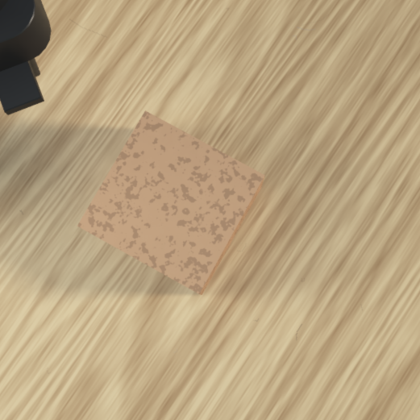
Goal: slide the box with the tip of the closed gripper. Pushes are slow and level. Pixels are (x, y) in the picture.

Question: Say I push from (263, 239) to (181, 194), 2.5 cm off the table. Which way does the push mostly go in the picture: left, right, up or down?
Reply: left

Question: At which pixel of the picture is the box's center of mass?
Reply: (174, 205)

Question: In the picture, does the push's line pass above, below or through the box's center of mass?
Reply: Above it

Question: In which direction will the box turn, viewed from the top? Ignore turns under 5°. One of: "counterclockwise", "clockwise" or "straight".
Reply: counterclockwise
